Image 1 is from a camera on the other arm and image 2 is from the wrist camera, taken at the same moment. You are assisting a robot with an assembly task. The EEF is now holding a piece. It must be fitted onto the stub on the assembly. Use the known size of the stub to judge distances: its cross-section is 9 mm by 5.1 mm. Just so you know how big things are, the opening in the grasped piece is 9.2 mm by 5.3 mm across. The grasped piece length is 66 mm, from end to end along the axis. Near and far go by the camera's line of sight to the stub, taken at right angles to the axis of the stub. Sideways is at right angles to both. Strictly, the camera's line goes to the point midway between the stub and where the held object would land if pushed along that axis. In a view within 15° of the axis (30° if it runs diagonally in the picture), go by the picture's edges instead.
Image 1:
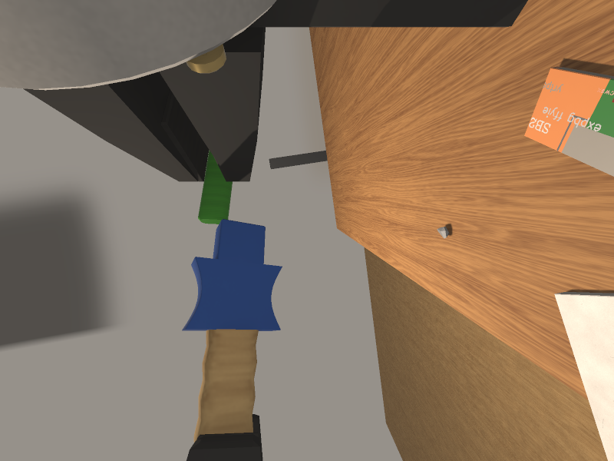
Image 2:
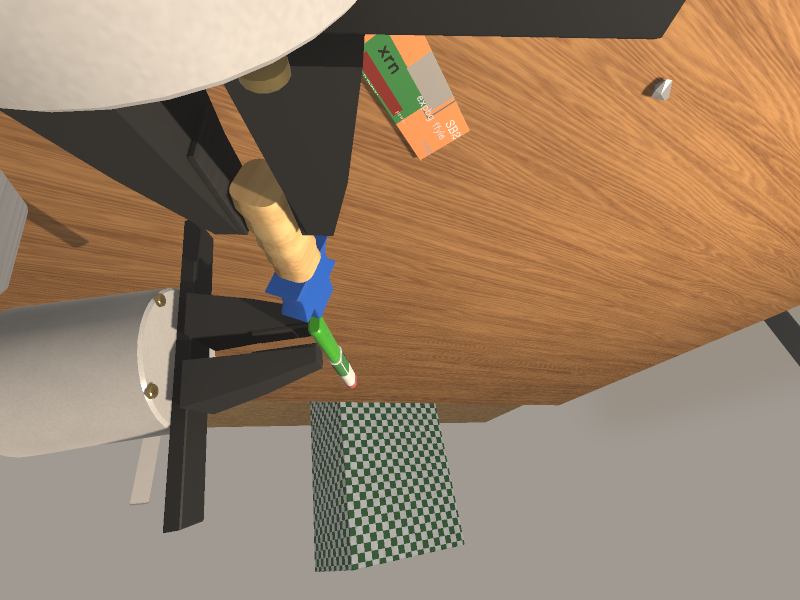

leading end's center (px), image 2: (315, 300)
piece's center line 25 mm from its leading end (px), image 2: (301, 269)
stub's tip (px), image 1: (212, 221)
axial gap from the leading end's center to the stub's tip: 1.4 mm
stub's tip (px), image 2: (314, 322)
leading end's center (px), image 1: (240, 227)
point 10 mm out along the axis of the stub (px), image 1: (208, 252)

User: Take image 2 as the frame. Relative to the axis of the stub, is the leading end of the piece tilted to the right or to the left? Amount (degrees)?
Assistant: 1 degree left
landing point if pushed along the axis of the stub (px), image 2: (316, 301)

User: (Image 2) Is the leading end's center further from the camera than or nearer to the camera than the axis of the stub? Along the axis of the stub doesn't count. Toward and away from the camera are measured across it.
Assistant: further

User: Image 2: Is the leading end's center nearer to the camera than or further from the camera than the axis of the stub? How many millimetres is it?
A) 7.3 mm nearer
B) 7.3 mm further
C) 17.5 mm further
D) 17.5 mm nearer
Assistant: B

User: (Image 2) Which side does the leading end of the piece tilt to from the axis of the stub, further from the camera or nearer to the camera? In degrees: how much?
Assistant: 0 degrees

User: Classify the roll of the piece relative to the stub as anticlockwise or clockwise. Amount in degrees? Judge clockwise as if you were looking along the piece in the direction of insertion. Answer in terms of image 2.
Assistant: 21 degrees clockwise
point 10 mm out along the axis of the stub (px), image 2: (308, 313)
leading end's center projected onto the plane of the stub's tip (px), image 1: (241, 223)

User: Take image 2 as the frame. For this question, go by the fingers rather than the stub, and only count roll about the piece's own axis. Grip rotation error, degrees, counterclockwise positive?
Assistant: -18°

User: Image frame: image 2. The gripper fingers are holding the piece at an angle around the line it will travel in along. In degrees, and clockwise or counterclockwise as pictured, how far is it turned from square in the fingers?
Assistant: 18 degrees, clockwise
